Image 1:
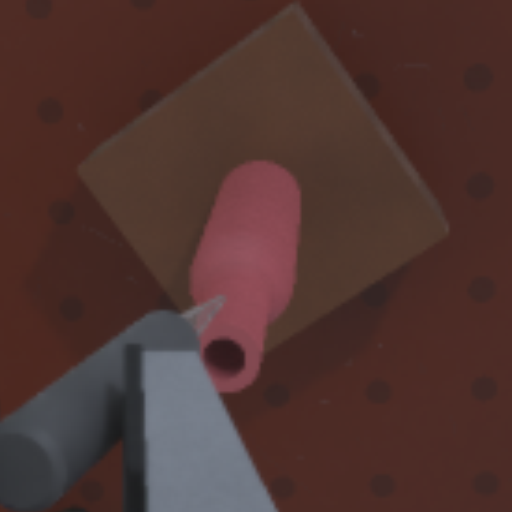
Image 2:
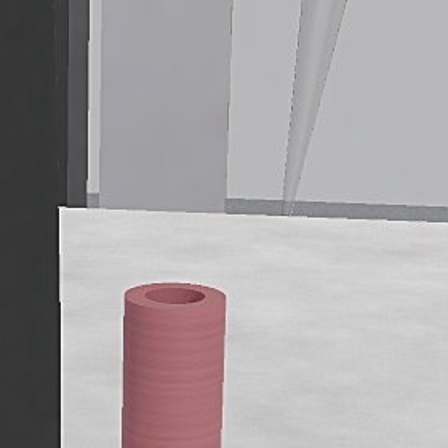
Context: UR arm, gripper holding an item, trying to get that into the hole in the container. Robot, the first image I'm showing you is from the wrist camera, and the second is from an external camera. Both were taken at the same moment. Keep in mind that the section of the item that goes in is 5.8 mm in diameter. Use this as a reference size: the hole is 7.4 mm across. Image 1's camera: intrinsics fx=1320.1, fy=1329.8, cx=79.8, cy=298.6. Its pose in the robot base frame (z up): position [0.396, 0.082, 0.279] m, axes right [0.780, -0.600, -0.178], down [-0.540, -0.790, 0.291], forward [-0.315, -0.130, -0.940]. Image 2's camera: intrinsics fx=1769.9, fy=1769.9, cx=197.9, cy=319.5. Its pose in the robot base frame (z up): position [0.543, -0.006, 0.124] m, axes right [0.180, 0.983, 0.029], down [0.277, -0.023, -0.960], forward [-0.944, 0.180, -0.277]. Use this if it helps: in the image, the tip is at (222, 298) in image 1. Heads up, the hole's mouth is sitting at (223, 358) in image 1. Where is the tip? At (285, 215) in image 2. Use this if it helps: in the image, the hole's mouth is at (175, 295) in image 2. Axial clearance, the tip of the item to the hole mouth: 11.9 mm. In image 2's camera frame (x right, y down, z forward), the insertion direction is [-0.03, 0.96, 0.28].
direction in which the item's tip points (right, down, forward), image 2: [-0.17, 0.98, 0.14]
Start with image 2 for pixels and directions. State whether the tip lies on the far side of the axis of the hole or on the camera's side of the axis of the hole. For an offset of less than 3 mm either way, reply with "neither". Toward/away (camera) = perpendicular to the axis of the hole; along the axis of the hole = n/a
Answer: camera's side
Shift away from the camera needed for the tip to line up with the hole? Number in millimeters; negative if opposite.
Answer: +6
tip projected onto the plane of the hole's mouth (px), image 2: (281, 313)
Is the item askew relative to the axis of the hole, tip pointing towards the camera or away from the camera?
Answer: towards
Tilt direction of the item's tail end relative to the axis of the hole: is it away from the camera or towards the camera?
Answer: away
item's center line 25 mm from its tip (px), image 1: (177, 336)
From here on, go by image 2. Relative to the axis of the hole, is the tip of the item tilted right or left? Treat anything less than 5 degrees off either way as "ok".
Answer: left
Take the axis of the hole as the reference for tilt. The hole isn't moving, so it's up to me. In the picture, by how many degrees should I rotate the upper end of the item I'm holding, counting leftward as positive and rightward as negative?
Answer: 7.9°
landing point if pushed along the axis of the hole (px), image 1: (228, 277)
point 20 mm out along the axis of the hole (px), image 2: (179, 132)
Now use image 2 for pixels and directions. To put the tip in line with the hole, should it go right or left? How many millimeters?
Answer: 13 mm left
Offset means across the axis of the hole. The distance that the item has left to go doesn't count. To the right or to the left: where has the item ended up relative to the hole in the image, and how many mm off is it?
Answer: To the right, 13 mm
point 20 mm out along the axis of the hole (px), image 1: (214, 401)
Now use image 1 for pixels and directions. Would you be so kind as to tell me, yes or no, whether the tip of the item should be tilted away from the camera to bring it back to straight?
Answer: No
